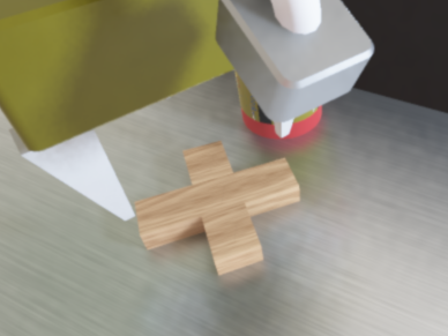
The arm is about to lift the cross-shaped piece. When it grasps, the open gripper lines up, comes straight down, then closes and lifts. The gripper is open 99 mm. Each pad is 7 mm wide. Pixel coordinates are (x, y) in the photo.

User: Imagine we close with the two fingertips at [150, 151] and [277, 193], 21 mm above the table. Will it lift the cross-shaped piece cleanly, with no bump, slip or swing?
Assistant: No.
